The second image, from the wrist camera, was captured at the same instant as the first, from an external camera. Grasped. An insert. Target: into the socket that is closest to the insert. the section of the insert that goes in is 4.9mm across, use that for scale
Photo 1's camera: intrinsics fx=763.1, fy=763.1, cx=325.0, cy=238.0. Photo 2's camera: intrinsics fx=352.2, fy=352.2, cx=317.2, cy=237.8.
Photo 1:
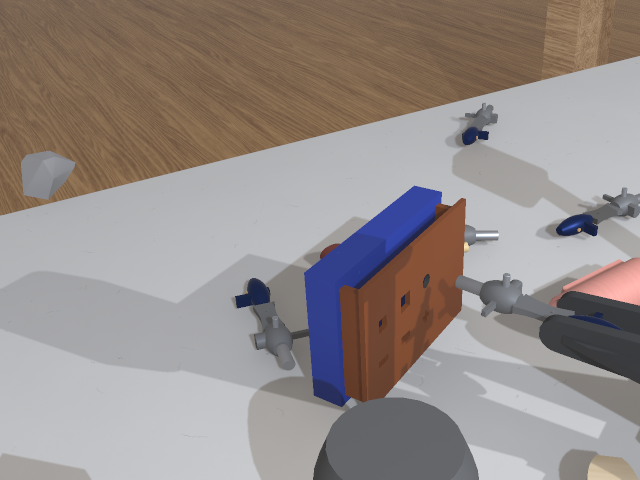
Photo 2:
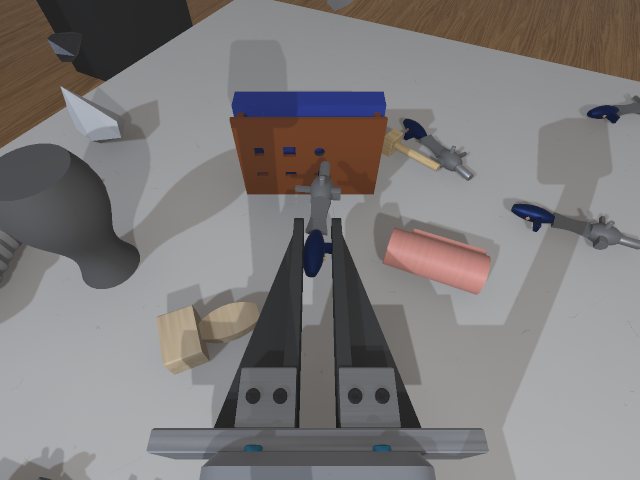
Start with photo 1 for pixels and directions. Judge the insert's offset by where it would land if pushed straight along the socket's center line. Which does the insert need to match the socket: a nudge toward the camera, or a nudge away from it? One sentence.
It needs a nudge toward the camera.
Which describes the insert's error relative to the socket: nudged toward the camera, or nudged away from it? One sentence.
It's nudged away from the camera.
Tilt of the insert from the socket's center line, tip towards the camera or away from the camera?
Away
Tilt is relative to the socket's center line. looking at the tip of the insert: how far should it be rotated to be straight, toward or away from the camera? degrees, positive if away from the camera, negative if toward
-5°
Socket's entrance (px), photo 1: (426, 281)
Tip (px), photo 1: (458, 281)
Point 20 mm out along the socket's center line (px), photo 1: (476, 295)
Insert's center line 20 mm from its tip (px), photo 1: (508, 299)
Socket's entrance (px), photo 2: (319, 152)
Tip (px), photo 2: (325, 164)
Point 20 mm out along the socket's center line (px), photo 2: (319, 179)
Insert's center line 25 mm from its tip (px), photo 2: (320, 202)
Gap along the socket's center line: 11.7 mm
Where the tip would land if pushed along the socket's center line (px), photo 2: (325, 149)
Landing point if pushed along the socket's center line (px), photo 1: (430, 272)
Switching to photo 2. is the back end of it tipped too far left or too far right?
left
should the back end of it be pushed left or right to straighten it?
right
